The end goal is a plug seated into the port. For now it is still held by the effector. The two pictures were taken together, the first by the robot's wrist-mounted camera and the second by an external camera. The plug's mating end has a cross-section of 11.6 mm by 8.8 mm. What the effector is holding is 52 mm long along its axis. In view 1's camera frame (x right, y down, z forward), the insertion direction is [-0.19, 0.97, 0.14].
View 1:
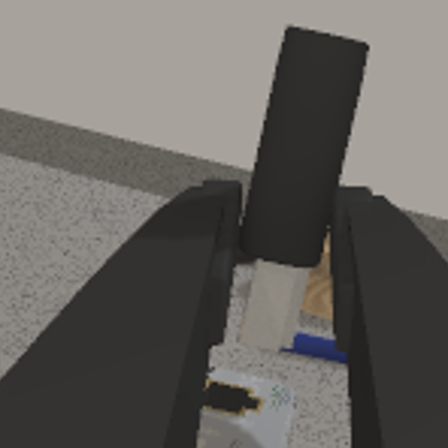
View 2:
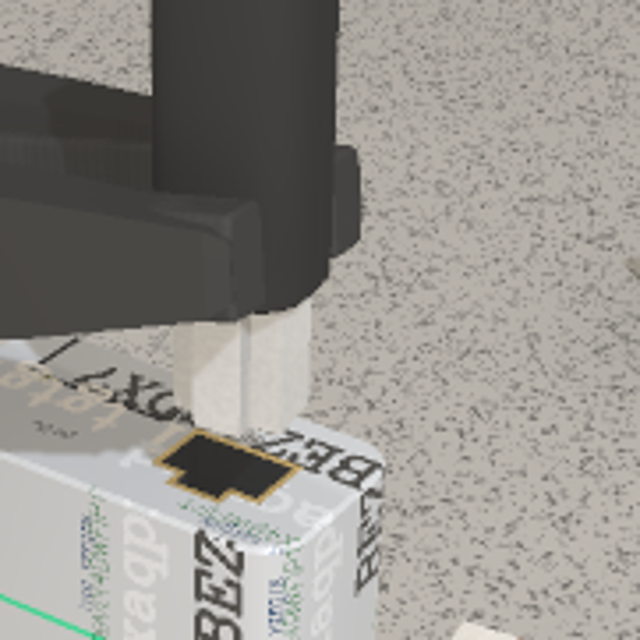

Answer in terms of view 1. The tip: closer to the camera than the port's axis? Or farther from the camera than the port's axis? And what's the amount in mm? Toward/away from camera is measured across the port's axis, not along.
3 mm farther
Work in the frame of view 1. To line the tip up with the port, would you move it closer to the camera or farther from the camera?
Closer
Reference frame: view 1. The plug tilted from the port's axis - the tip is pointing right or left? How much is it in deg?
1 deg left
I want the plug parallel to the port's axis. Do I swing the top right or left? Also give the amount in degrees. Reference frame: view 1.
1 deg left
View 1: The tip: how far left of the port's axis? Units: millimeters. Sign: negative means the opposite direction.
-4
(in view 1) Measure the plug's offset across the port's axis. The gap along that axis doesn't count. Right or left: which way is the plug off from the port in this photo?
It's off to the right.
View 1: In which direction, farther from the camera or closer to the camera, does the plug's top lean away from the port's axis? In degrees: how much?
0 deg
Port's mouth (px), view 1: (224, 397)
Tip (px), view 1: (259, 337)
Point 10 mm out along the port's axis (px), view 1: (236, 340)
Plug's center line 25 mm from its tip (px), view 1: (291, 195)
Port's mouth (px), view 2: (226, 465)
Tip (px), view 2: (241, 407)
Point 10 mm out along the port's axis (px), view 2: (228, 382)
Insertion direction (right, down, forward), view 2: [-0.05, 0.85, 0.53]
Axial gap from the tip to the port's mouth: 10 mm
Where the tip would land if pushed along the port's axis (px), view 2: (239, 491)
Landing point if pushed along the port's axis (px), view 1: (247, 394)
